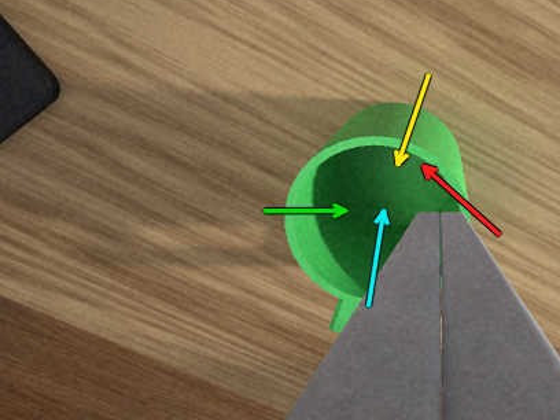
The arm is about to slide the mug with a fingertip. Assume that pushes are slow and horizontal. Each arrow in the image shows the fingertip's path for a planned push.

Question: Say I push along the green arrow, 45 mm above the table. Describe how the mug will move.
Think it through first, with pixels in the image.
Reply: The push goes from [265, 211] to [345, 210].
In the image, it goes mostly right.
The center of mass is at [385, 199]. Projected to the push's height, it's at [383, 206].
The push's line passes through the center of mass.
Pushing right, through the center of mass, slides it with almost no turn.
Answer: It slides along with almost no turn.
